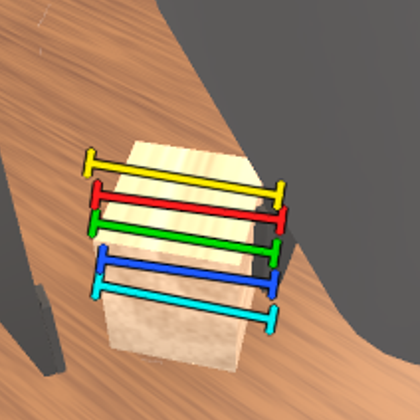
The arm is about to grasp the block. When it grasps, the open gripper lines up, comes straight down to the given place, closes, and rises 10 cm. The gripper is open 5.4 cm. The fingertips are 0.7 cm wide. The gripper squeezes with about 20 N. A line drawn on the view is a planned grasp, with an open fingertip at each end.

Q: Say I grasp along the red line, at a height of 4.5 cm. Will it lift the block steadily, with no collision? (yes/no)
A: yes
